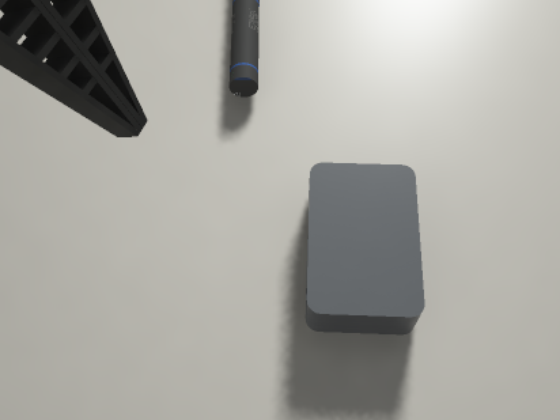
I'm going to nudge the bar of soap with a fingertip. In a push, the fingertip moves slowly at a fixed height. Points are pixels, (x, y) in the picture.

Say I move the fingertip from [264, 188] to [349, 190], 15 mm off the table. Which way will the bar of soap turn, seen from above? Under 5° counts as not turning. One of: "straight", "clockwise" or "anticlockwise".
clockwise
